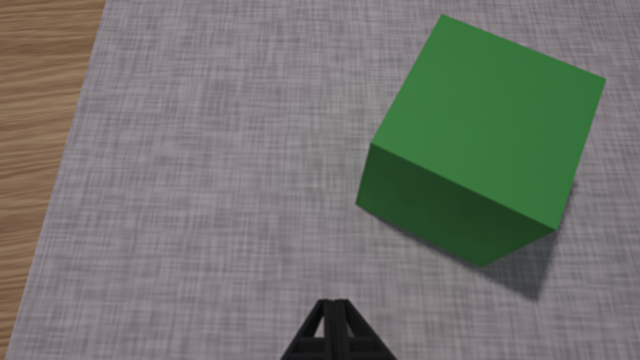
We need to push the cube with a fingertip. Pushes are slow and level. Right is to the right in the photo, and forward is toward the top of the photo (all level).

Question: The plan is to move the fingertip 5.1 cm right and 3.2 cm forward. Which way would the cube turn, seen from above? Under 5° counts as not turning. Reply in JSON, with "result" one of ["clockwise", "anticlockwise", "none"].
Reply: {"result": "anticlockwise"}
